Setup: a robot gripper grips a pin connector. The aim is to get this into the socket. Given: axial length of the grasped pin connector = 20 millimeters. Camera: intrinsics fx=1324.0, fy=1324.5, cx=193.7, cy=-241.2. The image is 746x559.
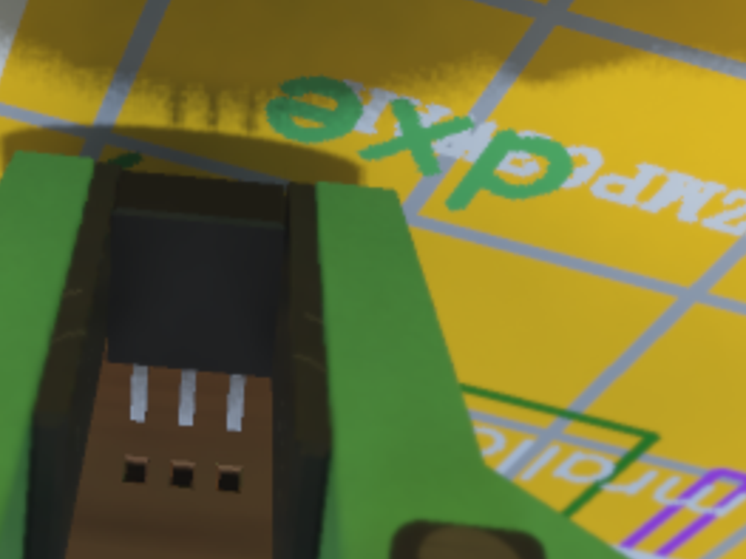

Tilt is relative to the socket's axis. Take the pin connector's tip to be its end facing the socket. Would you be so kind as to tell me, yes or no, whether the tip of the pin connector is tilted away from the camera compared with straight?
No
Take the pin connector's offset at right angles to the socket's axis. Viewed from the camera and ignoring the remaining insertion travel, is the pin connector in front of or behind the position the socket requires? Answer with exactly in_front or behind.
behind
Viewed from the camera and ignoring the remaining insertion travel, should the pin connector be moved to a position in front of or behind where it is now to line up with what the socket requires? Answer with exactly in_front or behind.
in_front
